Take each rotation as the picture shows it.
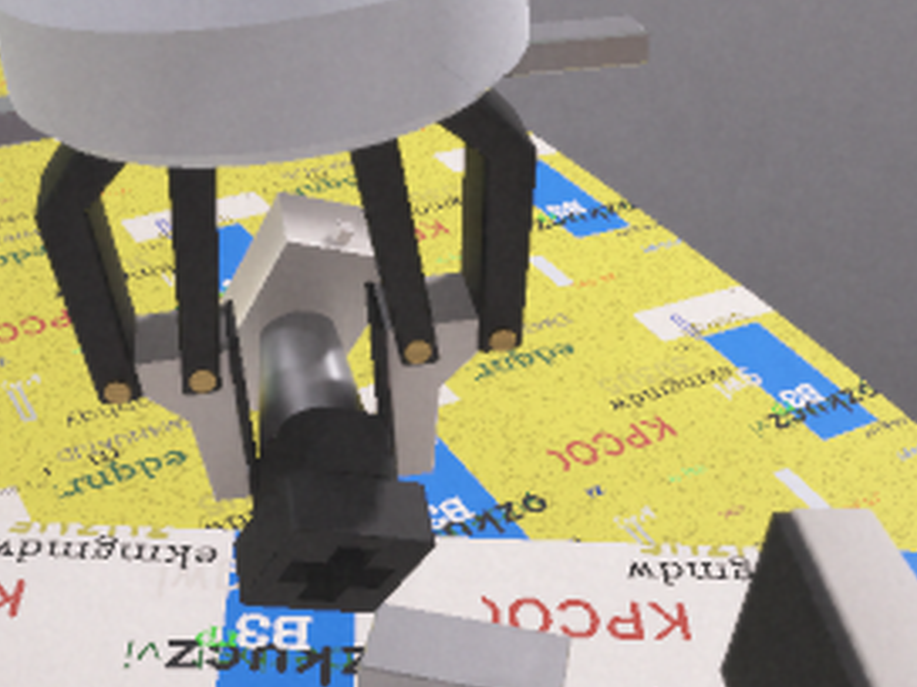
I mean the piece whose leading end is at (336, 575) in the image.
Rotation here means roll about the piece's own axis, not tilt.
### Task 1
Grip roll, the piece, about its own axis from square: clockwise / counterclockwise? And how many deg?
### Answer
Clockwise, 26°
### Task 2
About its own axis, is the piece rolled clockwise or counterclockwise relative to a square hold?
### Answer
Clockwise
